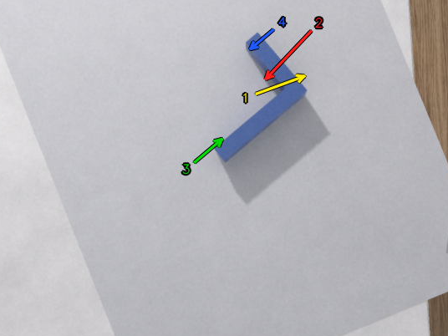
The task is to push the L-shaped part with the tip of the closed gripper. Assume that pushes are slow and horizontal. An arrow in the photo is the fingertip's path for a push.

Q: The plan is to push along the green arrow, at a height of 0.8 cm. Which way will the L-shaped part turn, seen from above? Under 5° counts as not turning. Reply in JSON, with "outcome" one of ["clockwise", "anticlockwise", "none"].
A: {"outcome": "none"}
